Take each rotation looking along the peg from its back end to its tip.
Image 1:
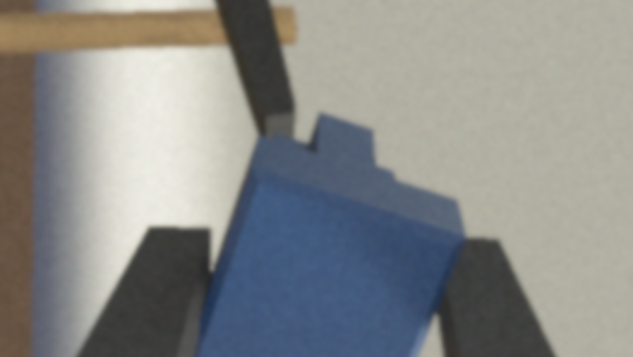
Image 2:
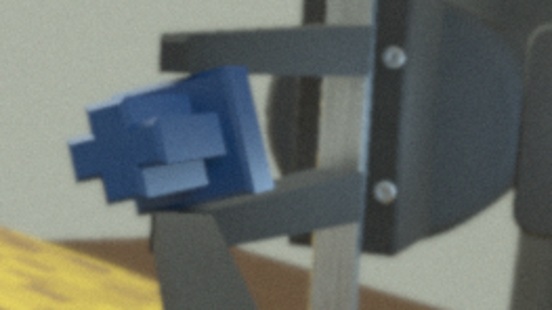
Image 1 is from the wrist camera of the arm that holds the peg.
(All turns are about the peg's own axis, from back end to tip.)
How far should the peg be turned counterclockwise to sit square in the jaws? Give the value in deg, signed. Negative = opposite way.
16.7

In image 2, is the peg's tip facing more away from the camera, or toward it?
toward
